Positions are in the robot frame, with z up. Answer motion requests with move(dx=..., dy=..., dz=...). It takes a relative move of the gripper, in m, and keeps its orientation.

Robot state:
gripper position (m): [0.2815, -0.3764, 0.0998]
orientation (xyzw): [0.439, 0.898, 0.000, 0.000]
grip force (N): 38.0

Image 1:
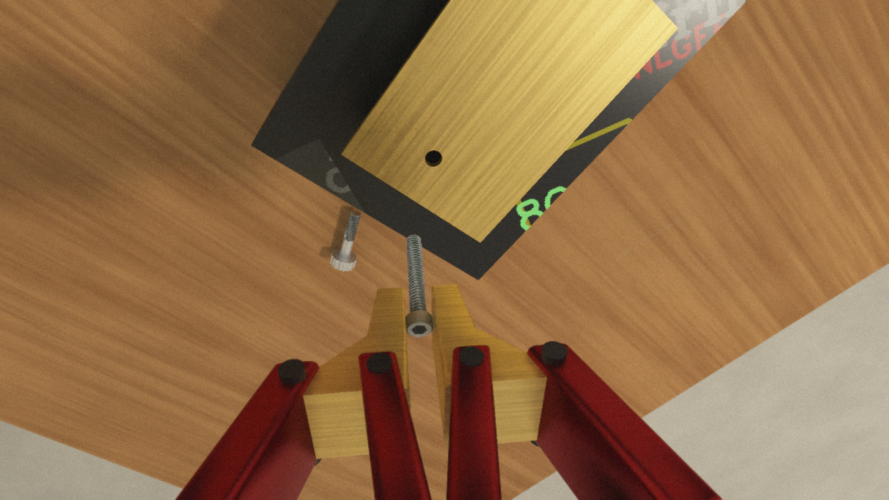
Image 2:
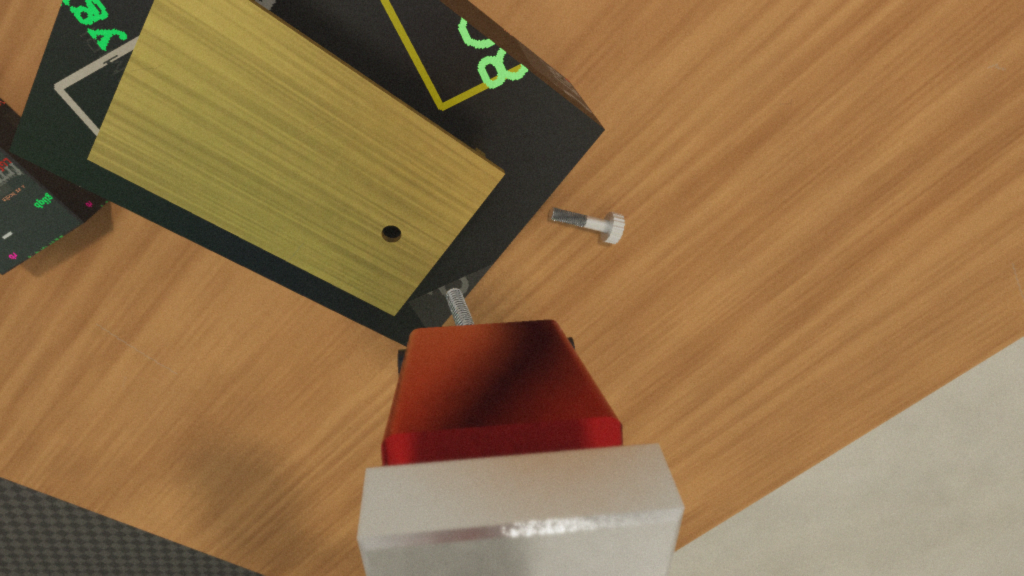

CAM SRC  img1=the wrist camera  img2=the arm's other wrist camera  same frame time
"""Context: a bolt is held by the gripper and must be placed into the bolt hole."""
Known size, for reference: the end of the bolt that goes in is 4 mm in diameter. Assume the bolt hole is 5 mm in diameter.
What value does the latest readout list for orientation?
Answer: [0.439, 0.898, 0.000, 0.000]
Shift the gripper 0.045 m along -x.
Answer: move(dx=-0.0450, dy=0.0000, dz=0.0000)
